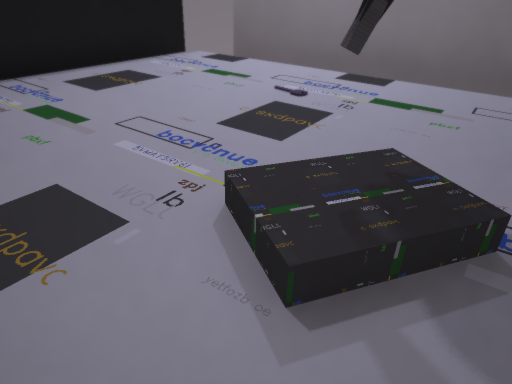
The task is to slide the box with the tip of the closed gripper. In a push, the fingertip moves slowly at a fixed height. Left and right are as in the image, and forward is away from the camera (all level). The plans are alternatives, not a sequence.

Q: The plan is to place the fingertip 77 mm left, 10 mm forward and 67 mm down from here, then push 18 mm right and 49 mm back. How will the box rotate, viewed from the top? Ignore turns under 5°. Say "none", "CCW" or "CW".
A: CCW

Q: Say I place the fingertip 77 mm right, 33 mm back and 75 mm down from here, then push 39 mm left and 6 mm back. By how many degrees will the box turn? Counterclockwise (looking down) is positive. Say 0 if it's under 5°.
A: 0

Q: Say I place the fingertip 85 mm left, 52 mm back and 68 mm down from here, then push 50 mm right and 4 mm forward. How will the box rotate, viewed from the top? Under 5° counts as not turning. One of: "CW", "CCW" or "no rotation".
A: no rotation

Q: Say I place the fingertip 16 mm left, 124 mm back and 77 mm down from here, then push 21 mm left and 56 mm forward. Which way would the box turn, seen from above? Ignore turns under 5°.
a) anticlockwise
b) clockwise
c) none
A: b

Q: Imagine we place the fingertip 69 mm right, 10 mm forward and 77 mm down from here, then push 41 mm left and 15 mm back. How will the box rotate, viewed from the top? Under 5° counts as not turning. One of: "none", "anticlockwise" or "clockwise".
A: anticlockwise

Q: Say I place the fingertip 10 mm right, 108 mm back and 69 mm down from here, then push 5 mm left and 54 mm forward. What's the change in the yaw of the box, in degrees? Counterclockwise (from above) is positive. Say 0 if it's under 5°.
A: 0

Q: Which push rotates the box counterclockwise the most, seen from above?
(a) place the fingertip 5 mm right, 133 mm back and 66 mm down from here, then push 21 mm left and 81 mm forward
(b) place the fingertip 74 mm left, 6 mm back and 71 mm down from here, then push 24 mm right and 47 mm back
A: (b)

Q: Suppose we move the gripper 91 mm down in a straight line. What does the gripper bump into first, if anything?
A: The box

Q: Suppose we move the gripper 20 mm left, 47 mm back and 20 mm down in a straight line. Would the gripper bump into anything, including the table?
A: No
